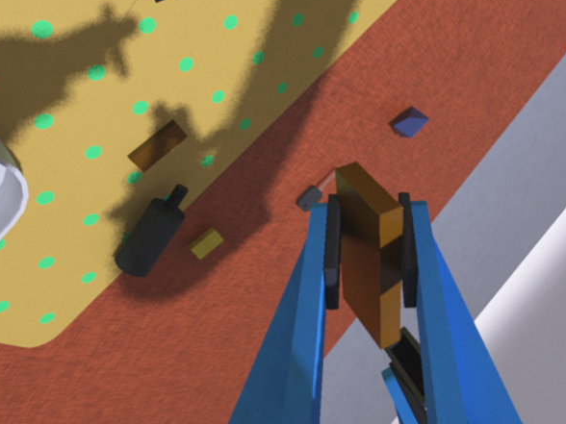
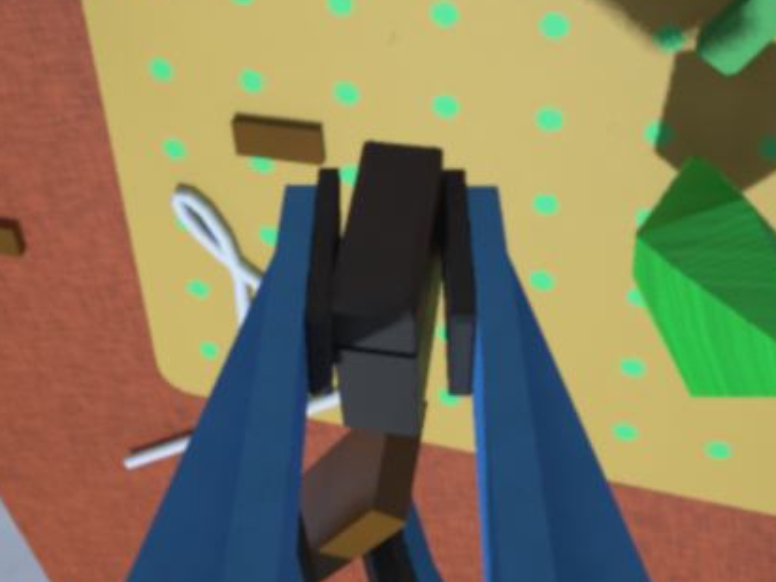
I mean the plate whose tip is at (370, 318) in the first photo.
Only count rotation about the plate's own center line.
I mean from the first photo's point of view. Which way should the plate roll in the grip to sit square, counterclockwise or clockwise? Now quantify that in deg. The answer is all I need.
30° clockwise
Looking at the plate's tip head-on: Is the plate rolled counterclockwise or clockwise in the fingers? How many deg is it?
30° clockwise
